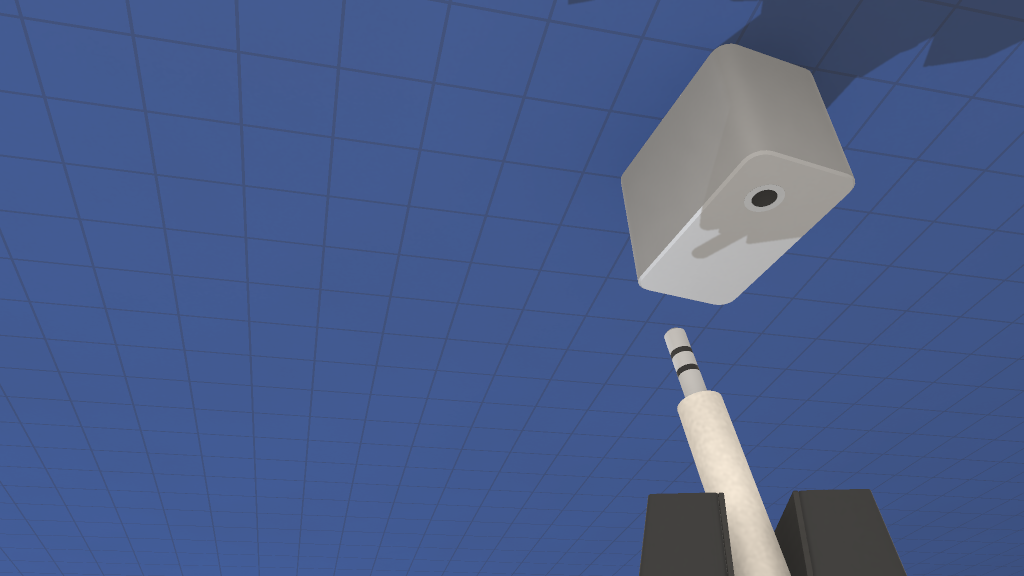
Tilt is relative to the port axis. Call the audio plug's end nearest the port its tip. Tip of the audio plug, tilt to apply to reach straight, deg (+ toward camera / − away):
3°
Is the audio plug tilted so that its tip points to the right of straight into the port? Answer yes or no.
no
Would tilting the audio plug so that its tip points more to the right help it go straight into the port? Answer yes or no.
yes
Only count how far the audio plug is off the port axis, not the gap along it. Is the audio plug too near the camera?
No
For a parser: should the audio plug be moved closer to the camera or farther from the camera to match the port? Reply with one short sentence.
It should be moved closer to the camera.
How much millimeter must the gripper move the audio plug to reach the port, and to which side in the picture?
18 mm to the right
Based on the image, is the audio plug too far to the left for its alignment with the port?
Yes
